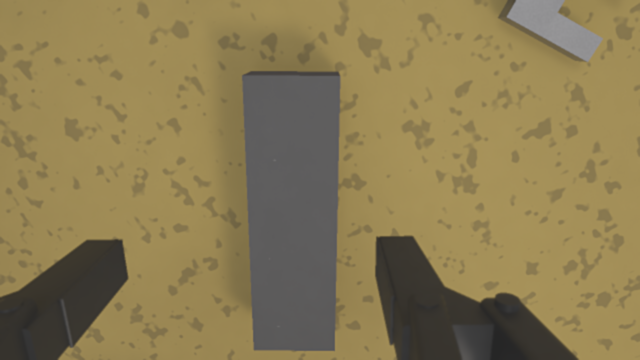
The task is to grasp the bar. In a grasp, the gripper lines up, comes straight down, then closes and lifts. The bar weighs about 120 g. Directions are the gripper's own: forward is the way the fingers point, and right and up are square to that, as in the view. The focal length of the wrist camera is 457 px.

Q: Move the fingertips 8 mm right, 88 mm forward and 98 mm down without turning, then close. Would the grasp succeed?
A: No.
